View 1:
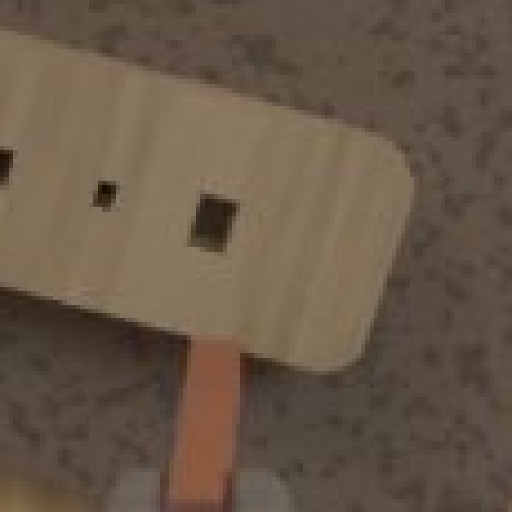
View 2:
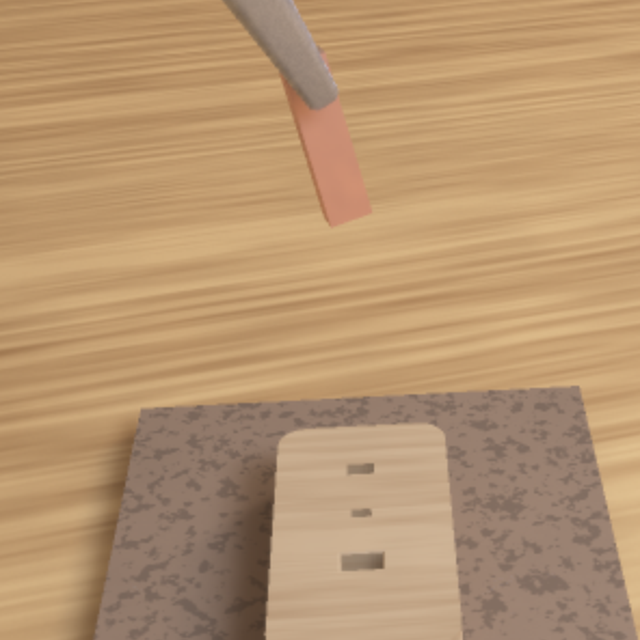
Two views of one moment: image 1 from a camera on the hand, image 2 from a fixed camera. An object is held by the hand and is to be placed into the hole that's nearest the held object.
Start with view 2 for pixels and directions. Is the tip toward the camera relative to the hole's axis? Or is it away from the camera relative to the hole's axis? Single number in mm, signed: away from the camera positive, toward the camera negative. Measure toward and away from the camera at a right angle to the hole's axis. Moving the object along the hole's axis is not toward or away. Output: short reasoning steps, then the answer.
View 2: tip at [348, 215], hole at [361, 560]
View 1: tip at [216, 370], hole at [212, 225]
Let g be the gap along the axis, d the offset away from view 2's camera, and s the offset to the right in view 2
s ≈ 1.1 mm
In view 2 it looks 61.6 mm out along the axis: 0.81 g + 0.58 d = 61.6
In view 1 it looks 0.2 mm across the axis (right is positive): -0.96 d + 0.27 s = 0.2
Solving: g = 76.0 mm, d = 0.1 mm
Answer: 0.1

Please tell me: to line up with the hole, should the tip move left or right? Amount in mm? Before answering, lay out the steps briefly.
Tip at [348, 215], hole at [361, 560]
Gap along the axis ≈ 75.9 mm
Pushed straight in, it lands at [367, 560]
Its miss has a component of 5.6 px right
Scale that way ≈ 5.07 px/mm
Offset = 5.6 / 5.07 = 1.1 mm
Answer: Left, 1.1 mm

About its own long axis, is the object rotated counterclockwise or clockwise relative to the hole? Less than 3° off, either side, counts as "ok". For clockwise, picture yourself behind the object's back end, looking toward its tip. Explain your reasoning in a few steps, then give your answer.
Across its tip, its midline runs from [327, 223] to [368, 208]
Matched to the hole, that would run from [327, 220] to [369, 210]
So it's rolled about 15° counterclockwise
Answer: Counterclockwise
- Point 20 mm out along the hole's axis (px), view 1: [212, 256]
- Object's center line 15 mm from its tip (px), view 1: [206, 443]
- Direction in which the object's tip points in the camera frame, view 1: [0.09, -0.54, 0.84]
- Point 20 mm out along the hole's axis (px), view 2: [356, 476]
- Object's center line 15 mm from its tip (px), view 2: [325, 140]
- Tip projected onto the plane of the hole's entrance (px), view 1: [213, 218]

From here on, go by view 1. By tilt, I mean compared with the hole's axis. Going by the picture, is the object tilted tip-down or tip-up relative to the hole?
tip-up

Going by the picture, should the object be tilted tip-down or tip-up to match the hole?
tip-down

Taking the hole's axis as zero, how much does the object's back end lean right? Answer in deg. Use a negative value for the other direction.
-4

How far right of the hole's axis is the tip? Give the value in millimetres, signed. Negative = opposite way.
0.2
